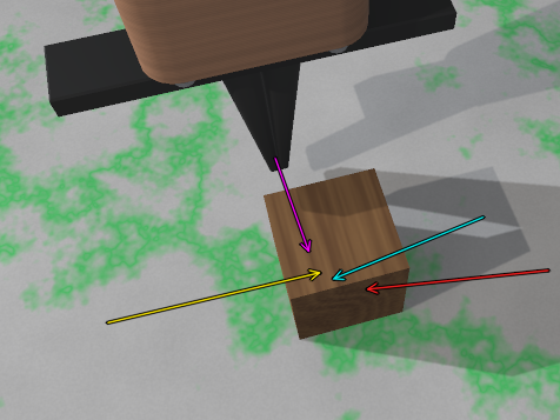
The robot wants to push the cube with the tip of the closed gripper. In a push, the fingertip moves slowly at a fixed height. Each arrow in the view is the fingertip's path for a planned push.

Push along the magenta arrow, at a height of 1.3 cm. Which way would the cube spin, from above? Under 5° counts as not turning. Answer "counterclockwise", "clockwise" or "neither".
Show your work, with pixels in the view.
The push goes from (275, 157) to (308, 251).
In the view, it goes mostly down.
The center of mass is at (336, 256).
The push's line passes left of the center of mass.
Pushing down, left of the center of mass, turns it counterclockwise.
Answer: counterclockwise
